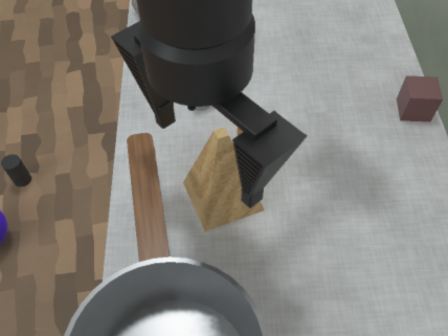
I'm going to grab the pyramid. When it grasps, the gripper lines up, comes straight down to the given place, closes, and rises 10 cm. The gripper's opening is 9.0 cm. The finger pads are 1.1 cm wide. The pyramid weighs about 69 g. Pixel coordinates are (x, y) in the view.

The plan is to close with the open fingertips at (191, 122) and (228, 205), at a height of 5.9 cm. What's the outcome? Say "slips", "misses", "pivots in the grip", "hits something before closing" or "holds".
holds
